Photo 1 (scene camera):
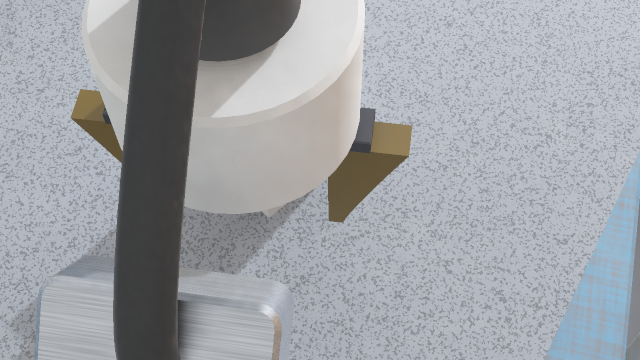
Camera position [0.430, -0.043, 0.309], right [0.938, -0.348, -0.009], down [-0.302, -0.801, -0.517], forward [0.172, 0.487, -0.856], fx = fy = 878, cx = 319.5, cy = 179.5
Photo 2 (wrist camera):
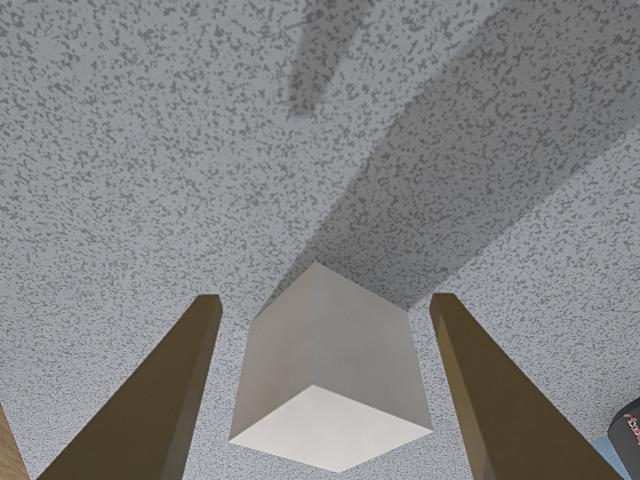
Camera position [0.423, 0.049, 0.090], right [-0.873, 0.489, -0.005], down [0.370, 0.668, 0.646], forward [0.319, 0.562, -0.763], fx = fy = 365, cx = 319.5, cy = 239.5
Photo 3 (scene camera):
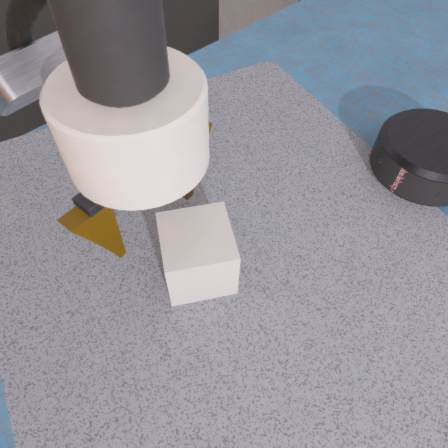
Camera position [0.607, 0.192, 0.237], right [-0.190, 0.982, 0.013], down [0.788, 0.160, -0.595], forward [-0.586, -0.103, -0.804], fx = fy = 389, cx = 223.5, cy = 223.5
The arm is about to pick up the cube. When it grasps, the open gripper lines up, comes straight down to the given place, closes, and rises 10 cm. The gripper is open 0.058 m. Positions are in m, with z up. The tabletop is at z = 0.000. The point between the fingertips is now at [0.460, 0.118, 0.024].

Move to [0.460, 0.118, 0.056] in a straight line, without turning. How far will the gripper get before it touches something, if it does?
All the way
